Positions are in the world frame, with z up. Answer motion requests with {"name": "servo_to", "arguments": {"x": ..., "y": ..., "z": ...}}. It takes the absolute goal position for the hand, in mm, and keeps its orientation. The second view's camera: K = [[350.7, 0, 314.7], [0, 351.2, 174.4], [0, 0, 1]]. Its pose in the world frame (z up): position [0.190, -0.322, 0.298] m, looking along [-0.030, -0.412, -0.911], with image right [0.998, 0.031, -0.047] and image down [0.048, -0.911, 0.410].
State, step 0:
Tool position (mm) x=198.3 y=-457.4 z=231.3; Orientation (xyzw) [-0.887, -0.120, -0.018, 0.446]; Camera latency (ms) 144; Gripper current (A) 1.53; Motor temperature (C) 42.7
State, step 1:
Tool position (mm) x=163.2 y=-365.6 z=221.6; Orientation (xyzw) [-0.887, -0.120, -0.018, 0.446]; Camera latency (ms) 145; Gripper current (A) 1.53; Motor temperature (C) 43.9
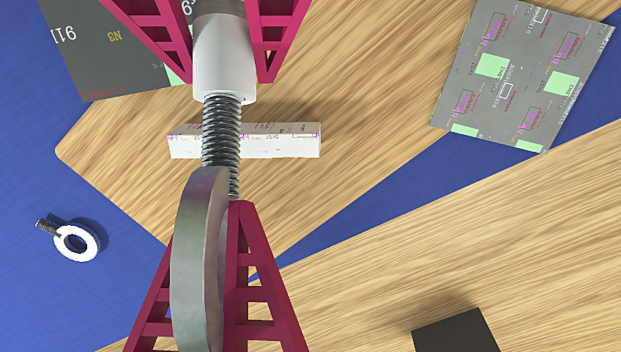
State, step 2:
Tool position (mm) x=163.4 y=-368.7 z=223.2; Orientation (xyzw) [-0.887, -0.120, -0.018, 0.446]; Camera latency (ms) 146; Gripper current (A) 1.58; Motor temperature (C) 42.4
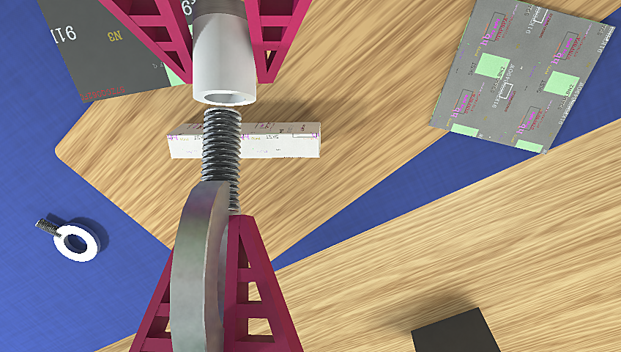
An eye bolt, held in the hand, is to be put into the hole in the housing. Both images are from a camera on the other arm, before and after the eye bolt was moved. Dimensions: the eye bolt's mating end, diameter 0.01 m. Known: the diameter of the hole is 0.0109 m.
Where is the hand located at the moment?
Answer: x=163.4 y=-368.7 z=223.2
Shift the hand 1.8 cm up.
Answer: {"name": "servo_to", "arguments": {"x": 163.4, "y": -368.7, "z": 241.2}}
